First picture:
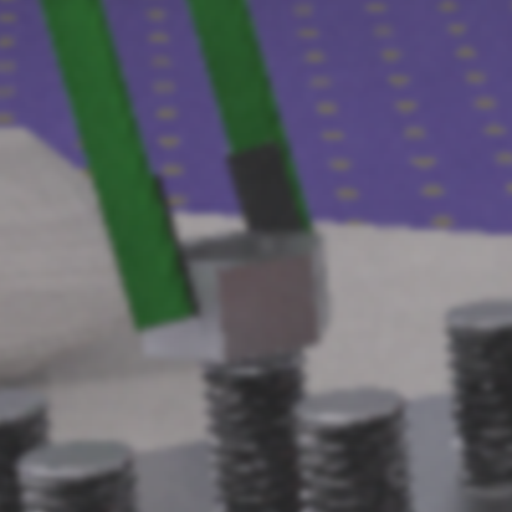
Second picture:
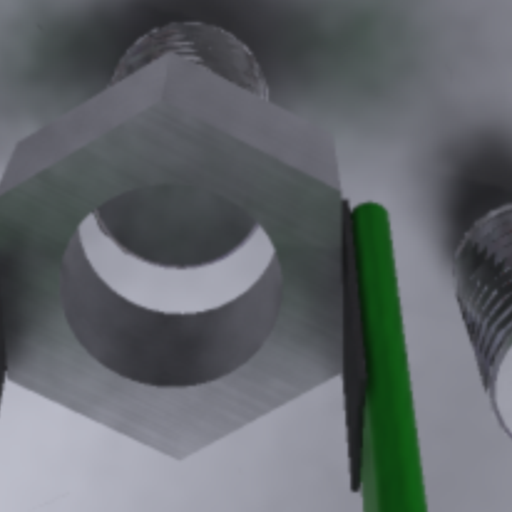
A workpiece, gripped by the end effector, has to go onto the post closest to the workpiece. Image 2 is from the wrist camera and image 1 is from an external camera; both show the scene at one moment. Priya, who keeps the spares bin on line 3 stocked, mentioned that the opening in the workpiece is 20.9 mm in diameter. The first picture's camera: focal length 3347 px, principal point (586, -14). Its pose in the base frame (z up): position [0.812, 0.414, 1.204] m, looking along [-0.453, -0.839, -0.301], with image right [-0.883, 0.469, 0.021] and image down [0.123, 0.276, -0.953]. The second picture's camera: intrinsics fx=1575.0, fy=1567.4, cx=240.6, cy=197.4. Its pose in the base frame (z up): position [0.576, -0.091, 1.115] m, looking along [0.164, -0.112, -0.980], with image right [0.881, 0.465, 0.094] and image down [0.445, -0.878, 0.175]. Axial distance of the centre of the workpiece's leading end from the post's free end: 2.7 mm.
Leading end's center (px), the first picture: (239, 339)
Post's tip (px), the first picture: (252, 354)
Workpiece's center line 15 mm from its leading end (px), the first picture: (232, 259)
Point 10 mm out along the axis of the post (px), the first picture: (248, 301)
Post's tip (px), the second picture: (179, 187)
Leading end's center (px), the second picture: (178, 222)
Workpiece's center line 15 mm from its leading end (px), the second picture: (171, 279)
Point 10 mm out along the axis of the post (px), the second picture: (175, 221)
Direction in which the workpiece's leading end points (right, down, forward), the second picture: [0.01, -0.35, 0.94]
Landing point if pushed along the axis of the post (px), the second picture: (179, 213)
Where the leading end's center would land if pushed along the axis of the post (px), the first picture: (240, 353)
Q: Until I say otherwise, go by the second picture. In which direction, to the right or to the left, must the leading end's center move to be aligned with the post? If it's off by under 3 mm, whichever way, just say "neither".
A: neither
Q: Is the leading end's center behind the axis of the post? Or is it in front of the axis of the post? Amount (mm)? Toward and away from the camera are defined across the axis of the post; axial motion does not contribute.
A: Behind, 3 mm
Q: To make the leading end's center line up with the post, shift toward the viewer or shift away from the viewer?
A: Toward
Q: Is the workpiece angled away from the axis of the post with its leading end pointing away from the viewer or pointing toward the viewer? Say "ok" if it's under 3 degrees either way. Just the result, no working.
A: ok
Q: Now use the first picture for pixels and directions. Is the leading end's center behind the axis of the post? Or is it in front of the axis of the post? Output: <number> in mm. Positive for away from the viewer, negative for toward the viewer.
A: 2
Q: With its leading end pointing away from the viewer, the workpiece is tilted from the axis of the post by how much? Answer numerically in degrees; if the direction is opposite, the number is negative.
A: -1
